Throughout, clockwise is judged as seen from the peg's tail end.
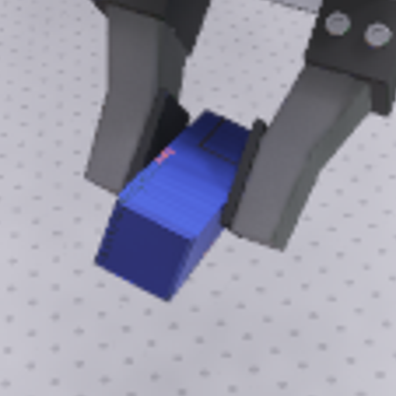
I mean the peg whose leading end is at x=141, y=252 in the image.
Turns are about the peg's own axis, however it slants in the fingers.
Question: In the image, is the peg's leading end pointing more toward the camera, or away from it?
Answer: toward
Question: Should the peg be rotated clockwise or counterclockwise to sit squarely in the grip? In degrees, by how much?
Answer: clockwise, 9°
